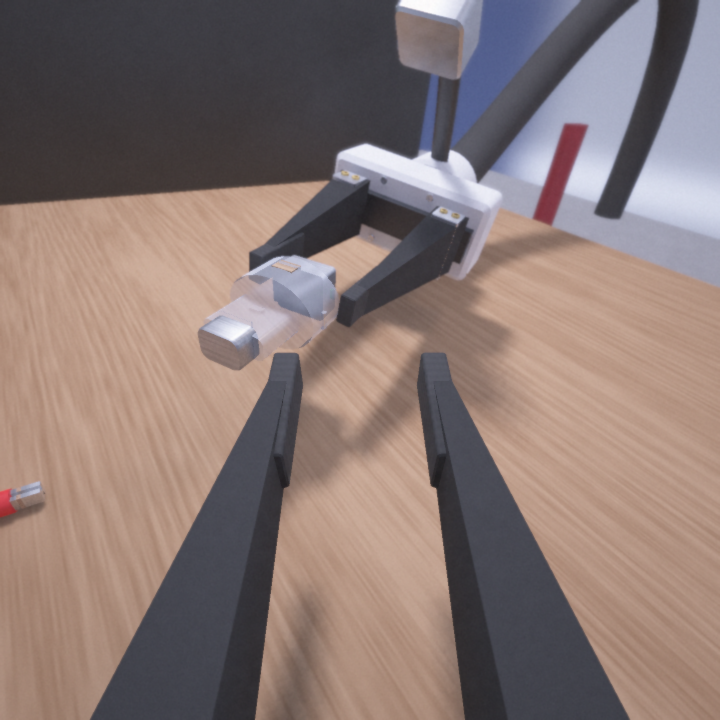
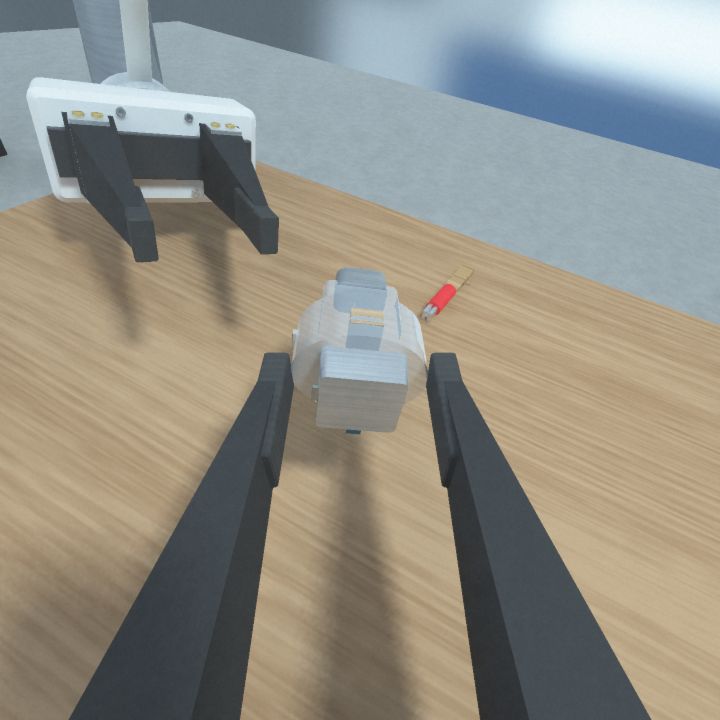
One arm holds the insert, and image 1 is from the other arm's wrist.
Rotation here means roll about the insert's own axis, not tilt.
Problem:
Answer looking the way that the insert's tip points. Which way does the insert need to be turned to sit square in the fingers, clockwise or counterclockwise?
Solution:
counterclockwise
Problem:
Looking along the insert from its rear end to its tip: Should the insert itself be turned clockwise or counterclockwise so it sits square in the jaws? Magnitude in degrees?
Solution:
8° counterclockwise
